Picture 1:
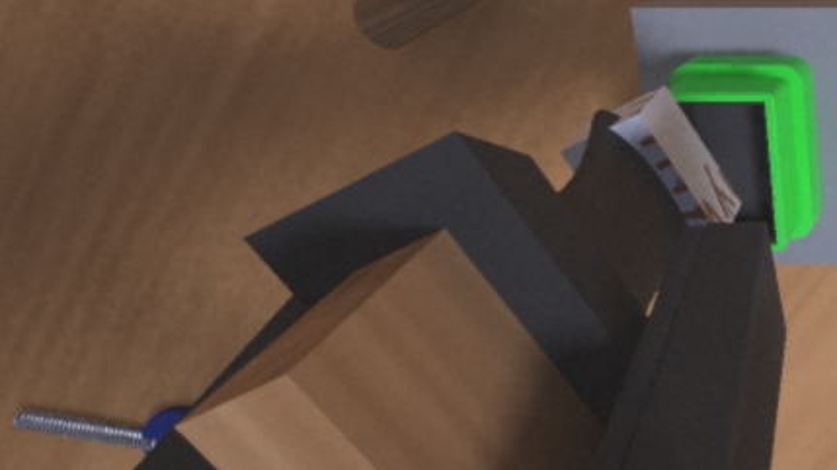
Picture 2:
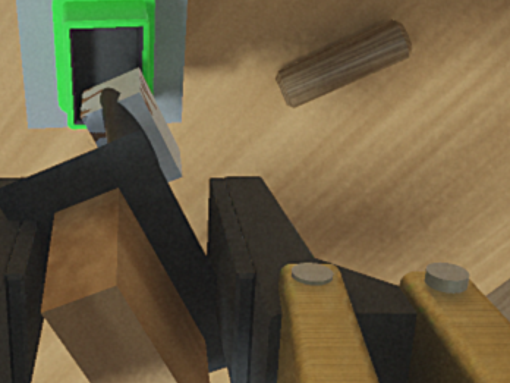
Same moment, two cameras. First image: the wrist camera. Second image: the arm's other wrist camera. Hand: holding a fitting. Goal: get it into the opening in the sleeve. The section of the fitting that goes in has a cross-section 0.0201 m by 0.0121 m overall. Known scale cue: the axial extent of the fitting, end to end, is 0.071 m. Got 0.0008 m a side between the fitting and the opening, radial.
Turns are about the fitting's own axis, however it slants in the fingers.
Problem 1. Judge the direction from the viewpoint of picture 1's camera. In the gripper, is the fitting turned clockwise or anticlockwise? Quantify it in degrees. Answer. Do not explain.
25 degrees anticlockwise
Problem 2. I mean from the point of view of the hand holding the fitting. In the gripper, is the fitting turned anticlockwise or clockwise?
Anticlockwise
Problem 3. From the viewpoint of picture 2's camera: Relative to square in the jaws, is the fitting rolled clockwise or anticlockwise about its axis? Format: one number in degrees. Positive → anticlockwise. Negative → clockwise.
+25
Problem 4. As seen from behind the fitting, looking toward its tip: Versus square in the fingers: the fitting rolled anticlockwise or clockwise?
Anticlockwise
